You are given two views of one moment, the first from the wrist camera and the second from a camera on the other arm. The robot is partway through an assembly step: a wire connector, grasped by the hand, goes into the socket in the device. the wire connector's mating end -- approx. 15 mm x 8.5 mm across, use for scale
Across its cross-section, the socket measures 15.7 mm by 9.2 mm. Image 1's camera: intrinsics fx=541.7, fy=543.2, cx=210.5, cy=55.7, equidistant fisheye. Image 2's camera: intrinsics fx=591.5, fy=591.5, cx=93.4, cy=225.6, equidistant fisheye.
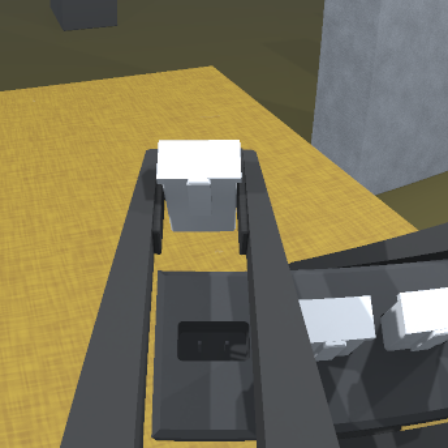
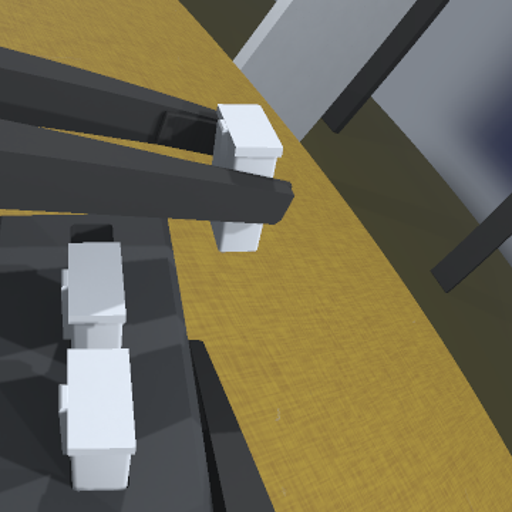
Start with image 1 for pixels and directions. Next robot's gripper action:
Swing the wire connector's tail end 2.4 deg right, pivoting on its leading end. Shift the wire connector 4 mm right and 30 mm toward the camera. Then push it straight in.
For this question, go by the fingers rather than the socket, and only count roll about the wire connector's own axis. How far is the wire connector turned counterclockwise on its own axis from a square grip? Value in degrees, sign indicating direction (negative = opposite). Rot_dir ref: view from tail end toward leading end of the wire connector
0.0
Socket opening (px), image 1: (213, 341)
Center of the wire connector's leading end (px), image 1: (203, 216)
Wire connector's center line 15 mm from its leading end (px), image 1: (201, 185)
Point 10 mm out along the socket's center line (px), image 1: (214, 330)
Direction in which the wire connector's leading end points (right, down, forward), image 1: [0.02, 0.68, 0.73]
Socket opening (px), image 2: (92, 248)
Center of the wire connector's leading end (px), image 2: (230, 229)
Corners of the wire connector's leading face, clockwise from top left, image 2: (205, 208), (242, 207), (257, 252), (218, 253)
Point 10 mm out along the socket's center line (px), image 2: (92, 212)
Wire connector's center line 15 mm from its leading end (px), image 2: (241, 171)
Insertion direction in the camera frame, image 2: [0.00, 0.75, 0.67]
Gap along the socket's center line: 3 mm
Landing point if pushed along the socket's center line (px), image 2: (228, 238)
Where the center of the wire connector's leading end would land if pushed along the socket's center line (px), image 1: (203, 221)
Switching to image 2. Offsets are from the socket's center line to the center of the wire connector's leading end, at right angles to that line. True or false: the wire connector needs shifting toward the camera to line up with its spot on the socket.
True
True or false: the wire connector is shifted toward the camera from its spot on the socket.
False
